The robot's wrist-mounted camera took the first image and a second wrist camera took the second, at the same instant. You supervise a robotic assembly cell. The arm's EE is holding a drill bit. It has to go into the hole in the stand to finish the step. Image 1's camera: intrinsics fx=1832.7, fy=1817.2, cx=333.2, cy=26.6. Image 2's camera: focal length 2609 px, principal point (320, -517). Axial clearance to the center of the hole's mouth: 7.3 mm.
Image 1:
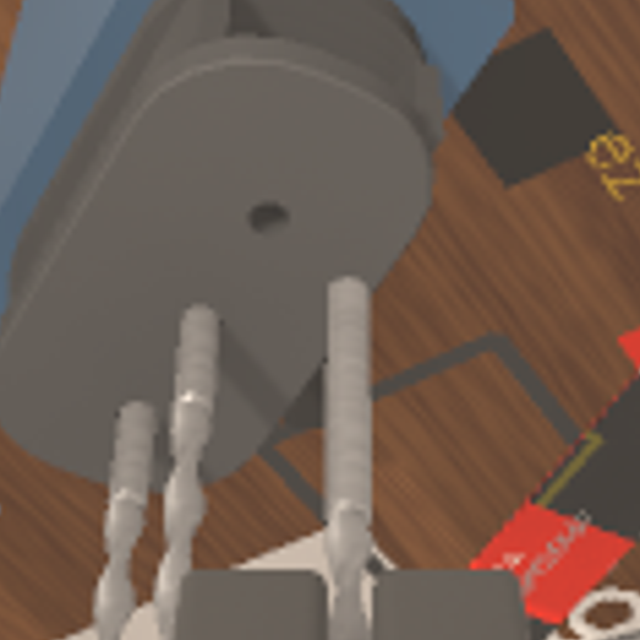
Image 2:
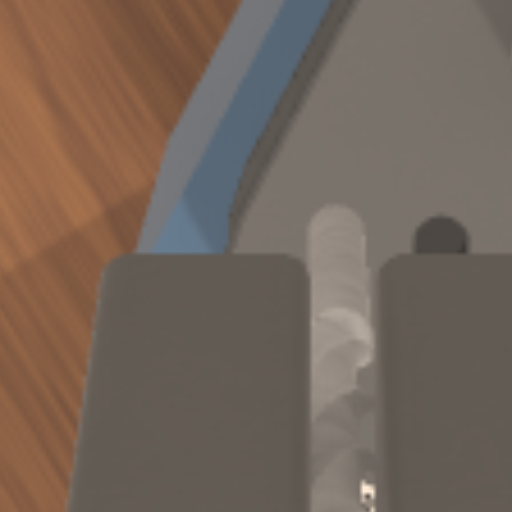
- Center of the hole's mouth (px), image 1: (268, 219)
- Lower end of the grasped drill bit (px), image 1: (347, 290)
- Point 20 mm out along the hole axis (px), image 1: (262, 365)
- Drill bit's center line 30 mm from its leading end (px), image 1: (349, 541)
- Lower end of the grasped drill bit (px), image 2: (336, 231)
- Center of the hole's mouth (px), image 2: (441, 244)
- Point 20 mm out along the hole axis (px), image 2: (455, 318)
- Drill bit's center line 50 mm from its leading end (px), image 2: (342, 465)
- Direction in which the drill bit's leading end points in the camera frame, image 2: [0.00, 0.06, 1.00]
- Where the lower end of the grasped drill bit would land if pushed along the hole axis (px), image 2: (335, 208)
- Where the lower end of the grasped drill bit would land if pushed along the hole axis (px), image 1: (347, 239)
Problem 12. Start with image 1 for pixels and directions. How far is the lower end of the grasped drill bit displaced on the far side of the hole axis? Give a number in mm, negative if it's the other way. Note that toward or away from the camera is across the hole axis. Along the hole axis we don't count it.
+2.4
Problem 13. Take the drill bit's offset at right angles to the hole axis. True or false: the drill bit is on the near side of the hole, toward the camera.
False
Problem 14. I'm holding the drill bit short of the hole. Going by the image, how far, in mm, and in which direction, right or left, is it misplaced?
7.6 mm, right
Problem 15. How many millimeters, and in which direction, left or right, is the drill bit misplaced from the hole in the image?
7.6 mm, right
